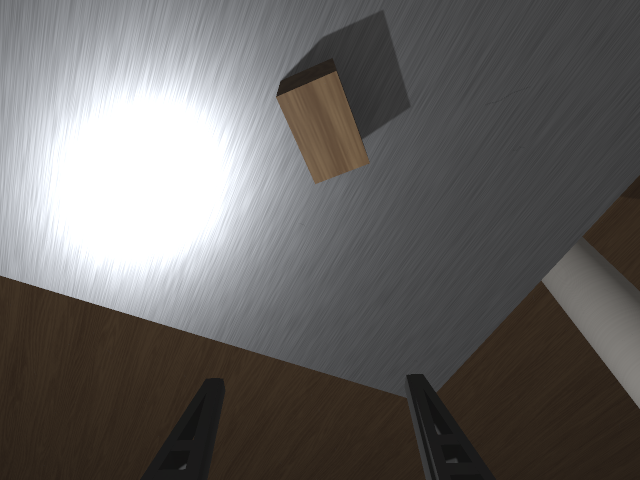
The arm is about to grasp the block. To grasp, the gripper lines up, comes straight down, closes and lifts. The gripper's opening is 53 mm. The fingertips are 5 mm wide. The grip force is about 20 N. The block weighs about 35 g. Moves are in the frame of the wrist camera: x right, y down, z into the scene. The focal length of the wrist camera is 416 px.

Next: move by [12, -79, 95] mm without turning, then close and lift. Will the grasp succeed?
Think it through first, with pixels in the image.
Open fingertips: [289, 168] and [390, 167]
Their height above the table: 40 mm
Way in: clear.
Between the pads: nothing. They close 2 mm short of it.
Answer: No.
